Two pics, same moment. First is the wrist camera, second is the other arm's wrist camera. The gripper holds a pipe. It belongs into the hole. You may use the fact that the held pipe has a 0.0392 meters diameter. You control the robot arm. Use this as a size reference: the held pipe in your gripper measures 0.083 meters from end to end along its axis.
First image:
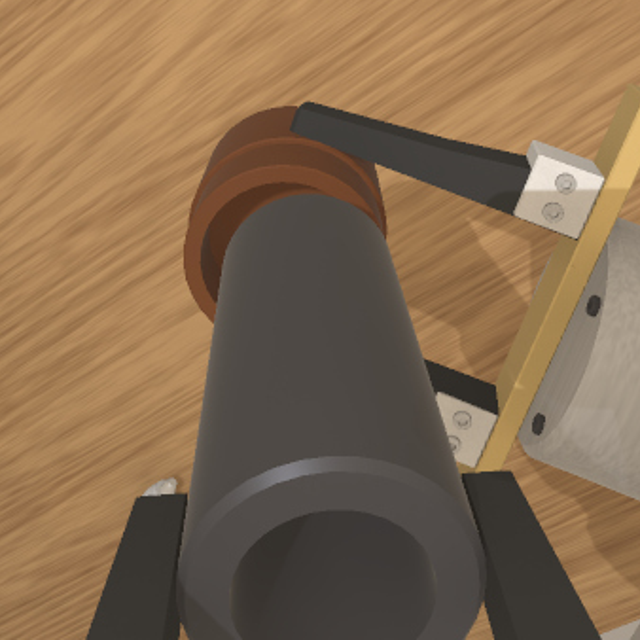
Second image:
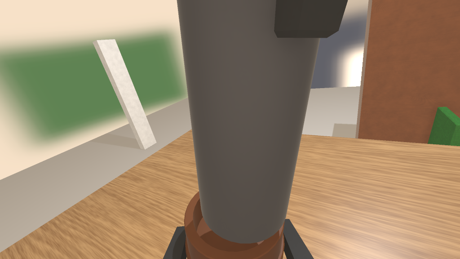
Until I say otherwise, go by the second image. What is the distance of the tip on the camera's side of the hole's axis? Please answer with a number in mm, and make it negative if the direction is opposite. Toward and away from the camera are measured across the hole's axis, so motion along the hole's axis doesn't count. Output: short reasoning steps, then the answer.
The second image: tip at x=243, y=200, hole at x=234, y=209
The first image: tip at x=307, y=273, hole at x=284, y=261
Let g be the gap along the axis, d the offset away from the second image's camera, and s the offset to the right in the second image
s ≈ 4.6 mm
In the second image it looks 3.8 mm out along the axis: 0.67 g + 0.75 d - 0.03 s = 3.8
In the first image it looks 5.5 mm across the axis (right is positive): -0.95 d + 0.3 s = 5.5
Solving: g = 10.7 mm, d = -4.3 mm
=> 4.3

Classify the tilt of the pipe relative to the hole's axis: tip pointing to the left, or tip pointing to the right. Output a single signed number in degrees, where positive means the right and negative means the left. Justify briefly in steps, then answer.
Tip at x=243, y=200
50 mm back along its center line: x=247, y=96
If it were straight, that would be at x=243, y=94
The difference has a component of 2.9 px to the right
At about 2.86 px/mm, that's 2.9 / 2.86 = 1.0 mm
Its tail end leans asin(1.0 / 50) = 1° that way, so its tip points to the left
=> -1

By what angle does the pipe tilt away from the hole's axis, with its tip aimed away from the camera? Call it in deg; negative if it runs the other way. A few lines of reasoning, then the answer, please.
If it were straight, the pipe would be seen about 44° from end-on
It's seen about 41° from end-on
Its tail end leans 44 - 41 = 3° nearer to the camera, so its tip points further from the camera
=> 3
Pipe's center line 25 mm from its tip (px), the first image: x=312, y=334
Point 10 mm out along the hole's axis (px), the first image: x=283, y=281
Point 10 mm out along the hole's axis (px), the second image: x=233, y=194
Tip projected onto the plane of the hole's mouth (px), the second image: x=243, y=216
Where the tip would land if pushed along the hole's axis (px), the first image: x=308, y=252

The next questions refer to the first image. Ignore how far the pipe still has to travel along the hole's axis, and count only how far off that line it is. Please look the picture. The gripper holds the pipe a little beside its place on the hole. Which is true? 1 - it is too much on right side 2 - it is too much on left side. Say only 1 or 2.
1

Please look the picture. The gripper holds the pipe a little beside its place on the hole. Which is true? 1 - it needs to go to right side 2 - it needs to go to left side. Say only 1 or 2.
2
